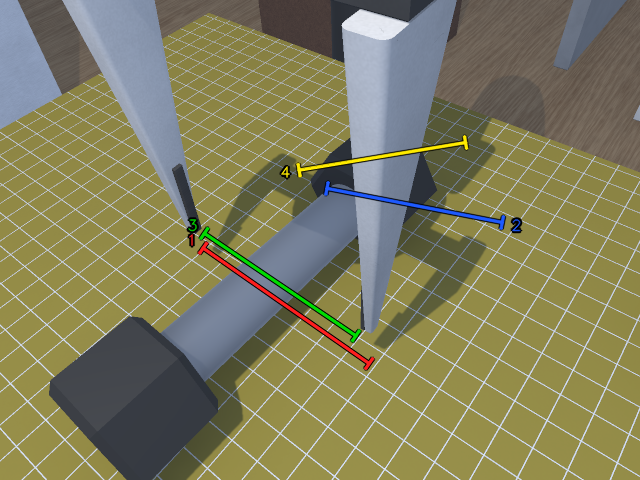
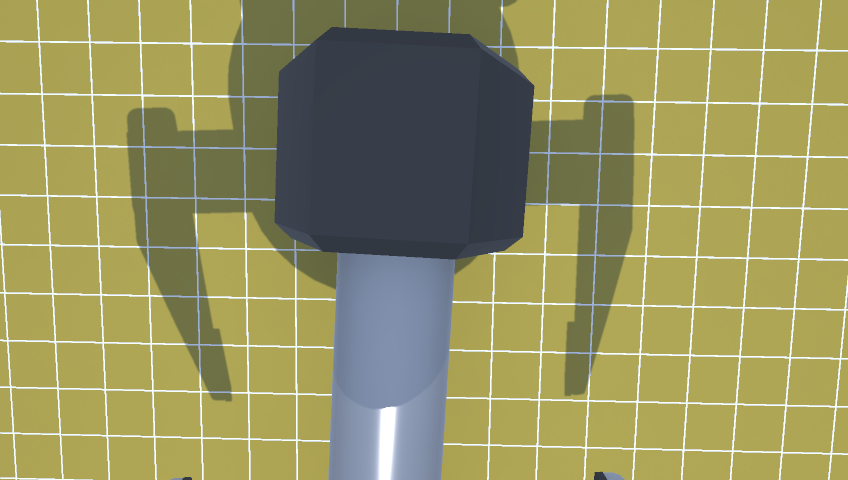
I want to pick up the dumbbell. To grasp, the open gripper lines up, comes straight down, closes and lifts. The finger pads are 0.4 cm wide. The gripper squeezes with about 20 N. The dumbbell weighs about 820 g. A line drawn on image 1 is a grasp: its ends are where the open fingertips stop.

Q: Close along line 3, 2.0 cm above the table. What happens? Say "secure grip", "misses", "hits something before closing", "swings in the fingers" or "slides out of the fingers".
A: secure grip
